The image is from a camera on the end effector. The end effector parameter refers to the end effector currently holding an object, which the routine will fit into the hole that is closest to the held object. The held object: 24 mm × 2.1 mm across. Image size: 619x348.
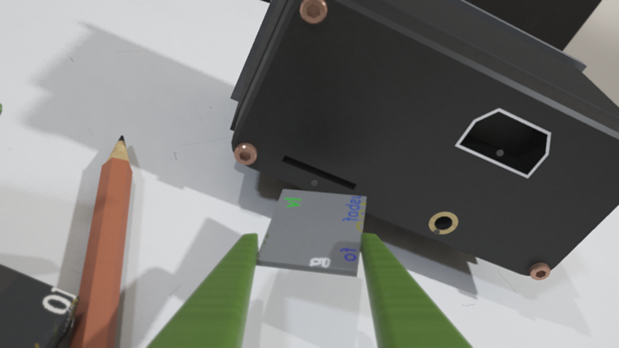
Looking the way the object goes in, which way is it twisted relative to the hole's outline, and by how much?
Counterclockwise, 25.2°
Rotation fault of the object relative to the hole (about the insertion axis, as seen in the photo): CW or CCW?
CCW
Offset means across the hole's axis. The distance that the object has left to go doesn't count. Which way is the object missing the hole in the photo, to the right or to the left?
It's missing it to the right.
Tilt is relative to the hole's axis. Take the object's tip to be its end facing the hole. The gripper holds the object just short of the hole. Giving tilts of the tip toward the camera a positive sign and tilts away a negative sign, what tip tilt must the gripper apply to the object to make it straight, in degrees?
+3.7°
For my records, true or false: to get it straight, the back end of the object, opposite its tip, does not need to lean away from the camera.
False
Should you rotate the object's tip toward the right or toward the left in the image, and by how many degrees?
Toward the left, 7.9°
